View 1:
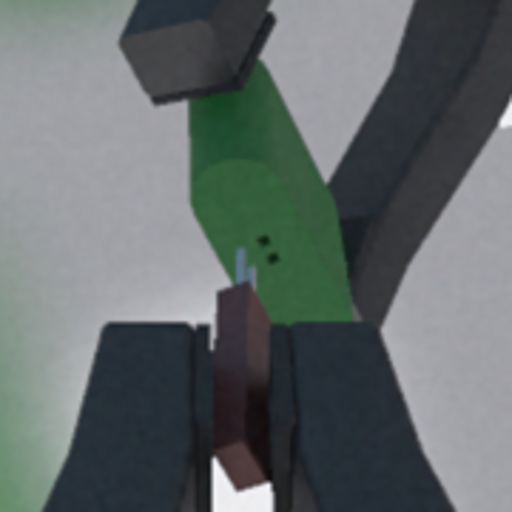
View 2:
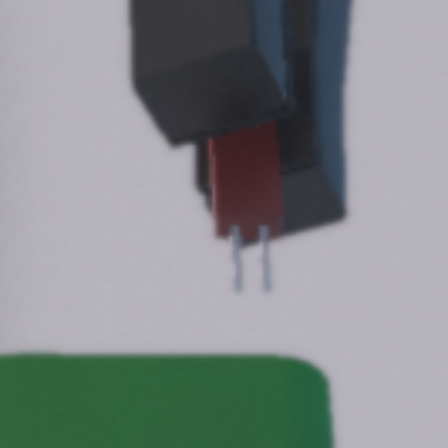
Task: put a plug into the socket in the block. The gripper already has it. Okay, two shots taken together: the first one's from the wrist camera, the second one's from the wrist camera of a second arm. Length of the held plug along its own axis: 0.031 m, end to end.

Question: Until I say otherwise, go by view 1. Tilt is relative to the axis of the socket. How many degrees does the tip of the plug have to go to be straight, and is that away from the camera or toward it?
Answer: 2°, away from the camera
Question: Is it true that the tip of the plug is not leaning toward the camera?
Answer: No
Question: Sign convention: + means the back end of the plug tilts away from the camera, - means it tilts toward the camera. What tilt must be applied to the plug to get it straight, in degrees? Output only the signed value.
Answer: -2
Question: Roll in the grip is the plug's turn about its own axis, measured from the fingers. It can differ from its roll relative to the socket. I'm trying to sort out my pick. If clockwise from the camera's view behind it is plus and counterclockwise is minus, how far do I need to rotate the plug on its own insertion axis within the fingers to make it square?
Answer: 25°
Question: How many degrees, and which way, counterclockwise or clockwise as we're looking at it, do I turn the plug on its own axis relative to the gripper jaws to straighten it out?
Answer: 25 degrees clockwise
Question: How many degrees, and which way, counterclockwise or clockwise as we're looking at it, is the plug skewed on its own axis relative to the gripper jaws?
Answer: 25 degrees counterclockwise
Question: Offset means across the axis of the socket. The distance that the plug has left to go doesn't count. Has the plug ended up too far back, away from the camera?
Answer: No
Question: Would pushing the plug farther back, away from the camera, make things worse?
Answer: No
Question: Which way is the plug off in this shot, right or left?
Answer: It's off to the left.
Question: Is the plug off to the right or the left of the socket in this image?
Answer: The left
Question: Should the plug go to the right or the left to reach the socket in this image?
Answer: The right
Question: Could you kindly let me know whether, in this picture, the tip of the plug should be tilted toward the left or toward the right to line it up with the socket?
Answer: The tip should be tilted toward the left.
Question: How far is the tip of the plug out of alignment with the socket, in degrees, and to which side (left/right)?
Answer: 4 degrees, right
